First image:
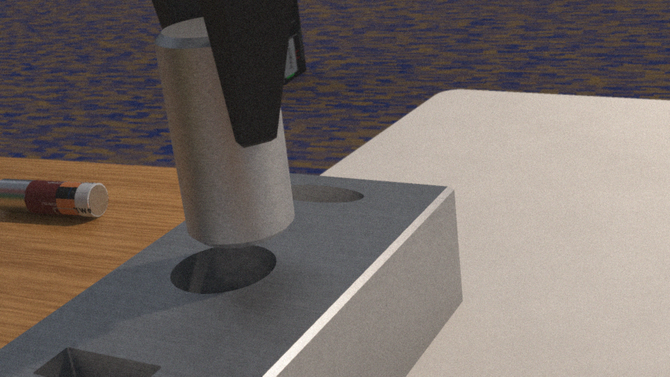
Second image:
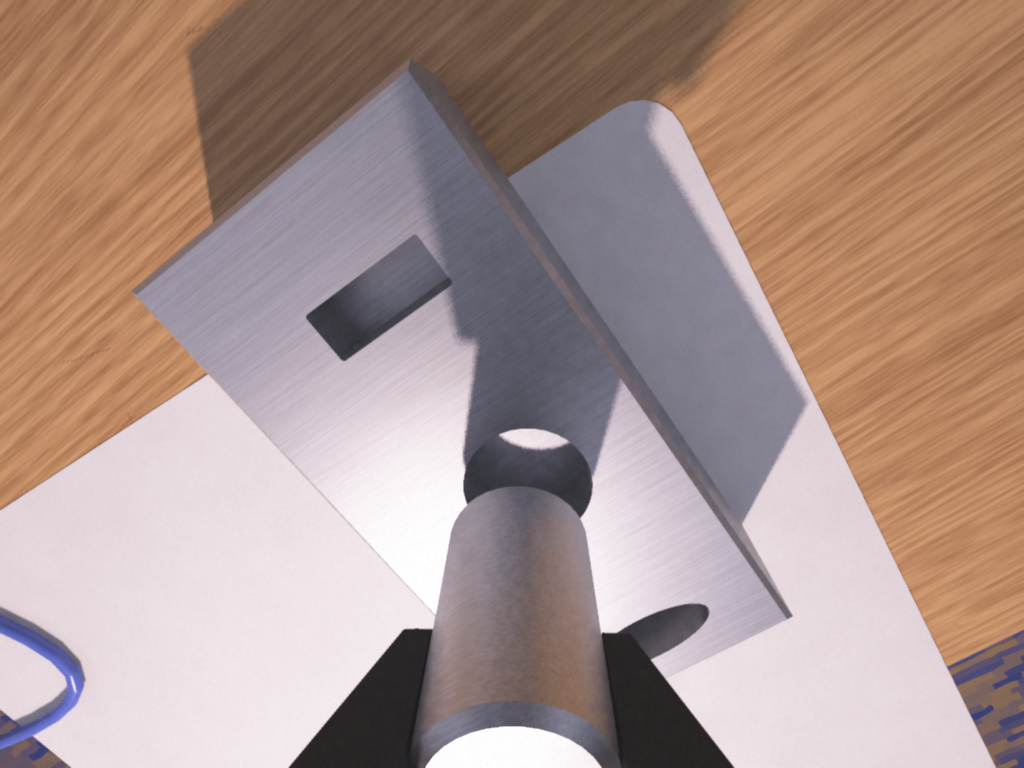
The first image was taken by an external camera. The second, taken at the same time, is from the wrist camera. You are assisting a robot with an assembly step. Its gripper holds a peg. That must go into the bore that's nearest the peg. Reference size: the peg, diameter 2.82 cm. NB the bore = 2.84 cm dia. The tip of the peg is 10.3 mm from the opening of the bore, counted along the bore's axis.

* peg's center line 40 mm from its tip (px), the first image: (219, 80)
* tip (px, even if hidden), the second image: (518, 539)
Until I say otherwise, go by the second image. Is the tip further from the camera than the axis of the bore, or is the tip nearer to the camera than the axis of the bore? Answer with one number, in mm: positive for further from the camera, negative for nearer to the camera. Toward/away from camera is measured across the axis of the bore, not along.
6
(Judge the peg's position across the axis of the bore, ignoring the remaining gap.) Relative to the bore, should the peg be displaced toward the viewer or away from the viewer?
Toward the viewer
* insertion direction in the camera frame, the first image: [0.12, 0.92, 0.37]
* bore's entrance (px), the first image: (223, 267)
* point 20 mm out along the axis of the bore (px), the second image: (528, 542)
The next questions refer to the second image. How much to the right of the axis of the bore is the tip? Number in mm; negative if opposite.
-2
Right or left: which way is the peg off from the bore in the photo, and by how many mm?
Left, 2 mm
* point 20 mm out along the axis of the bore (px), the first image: (211, 198)
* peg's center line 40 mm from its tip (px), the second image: (515, 704)
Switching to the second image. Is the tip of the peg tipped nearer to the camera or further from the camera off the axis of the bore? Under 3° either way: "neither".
neither
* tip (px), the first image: (242, 228)
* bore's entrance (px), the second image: (527, 487)
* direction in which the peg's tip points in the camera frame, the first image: [0.10, 0.92, 0.37]
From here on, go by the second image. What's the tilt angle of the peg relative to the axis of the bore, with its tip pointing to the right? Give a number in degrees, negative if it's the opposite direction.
0.1
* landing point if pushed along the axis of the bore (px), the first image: (248, 263)
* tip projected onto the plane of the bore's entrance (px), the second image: (518, 512)
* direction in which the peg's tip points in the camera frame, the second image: [0.02, -0.38, 0.92]
